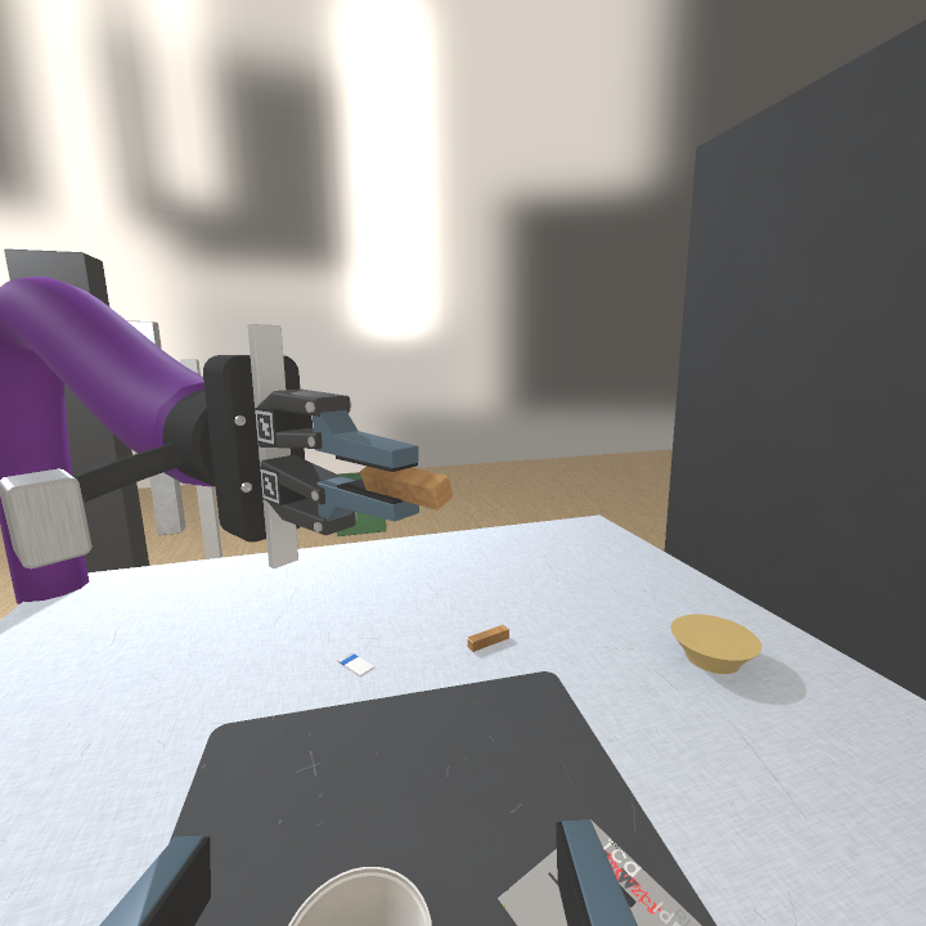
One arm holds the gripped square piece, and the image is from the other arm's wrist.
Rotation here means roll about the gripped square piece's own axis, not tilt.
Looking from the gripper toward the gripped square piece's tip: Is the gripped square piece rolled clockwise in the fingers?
yes

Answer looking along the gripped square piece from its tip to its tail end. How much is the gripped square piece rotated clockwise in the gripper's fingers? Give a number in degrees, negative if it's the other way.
-20

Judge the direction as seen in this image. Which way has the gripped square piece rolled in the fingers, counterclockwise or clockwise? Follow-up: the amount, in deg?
counterclockwise, 20 deg
